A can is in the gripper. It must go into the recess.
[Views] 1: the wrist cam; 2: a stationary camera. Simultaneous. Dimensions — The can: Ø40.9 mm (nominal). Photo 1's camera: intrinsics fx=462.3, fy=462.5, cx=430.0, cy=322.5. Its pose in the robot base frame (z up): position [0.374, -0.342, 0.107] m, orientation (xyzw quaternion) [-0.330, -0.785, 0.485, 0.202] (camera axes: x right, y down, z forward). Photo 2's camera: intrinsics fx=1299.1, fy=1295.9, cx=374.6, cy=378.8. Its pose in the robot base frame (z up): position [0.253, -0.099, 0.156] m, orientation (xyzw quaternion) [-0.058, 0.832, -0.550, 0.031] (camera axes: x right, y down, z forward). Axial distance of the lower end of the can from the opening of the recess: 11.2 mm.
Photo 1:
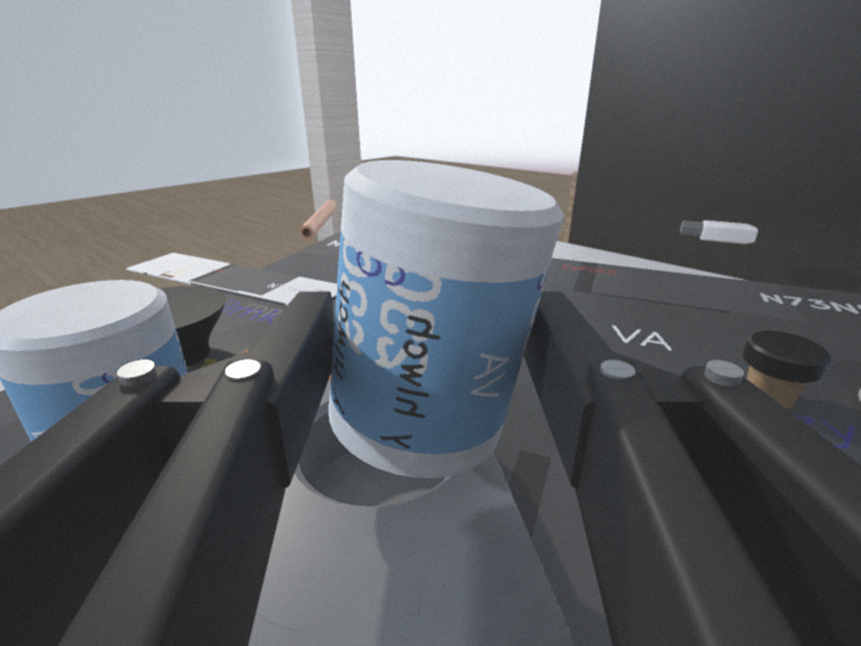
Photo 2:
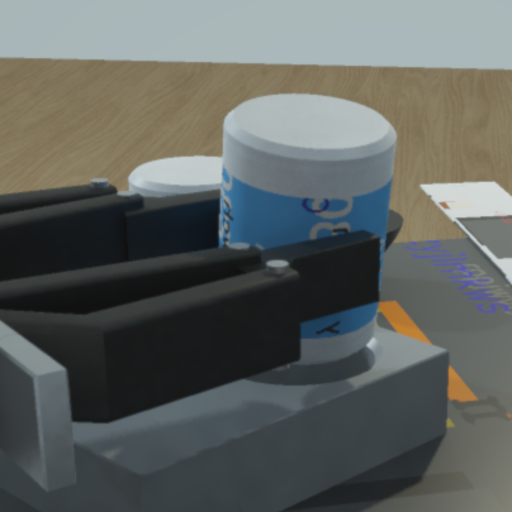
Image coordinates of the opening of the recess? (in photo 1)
(379, 436)

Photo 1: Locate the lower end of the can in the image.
(414, 419)

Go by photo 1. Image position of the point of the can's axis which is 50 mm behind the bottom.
(450, 215)

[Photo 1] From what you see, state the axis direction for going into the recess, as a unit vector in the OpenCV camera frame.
[0.00, 0.89, 0.45]

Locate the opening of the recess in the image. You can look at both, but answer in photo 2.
(297, 351)

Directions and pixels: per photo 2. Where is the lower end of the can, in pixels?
(295, 328)

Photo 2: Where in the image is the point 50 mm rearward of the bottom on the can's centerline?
(309, 145)

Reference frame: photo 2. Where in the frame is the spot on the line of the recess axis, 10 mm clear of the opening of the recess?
(296, 316)

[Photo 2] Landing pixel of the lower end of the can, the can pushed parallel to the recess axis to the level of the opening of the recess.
(296, 368)

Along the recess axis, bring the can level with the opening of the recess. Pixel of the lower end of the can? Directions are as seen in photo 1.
(415, 454)

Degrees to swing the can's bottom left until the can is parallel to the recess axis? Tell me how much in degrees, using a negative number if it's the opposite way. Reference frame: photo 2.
-4

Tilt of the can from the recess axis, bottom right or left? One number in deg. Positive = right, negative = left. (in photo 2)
-4

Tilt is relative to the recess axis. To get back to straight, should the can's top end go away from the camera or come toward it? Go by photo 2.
Away

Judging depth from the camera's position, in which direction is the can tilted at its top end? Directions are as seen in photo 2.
Toward the camera's position

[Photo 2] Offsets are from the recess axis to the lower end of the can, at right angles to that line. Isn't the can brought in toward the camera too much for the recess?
Yes

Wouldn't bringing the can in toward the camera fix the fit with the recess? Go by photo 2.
No

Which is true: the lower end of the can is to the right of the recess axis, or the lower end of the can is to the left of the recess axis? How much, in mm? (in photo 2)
Left, 0.3 mm

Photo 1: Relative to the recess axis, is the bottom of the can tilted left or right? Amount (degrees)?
Left, 9°

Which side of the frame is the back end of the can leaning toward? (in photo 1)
Right
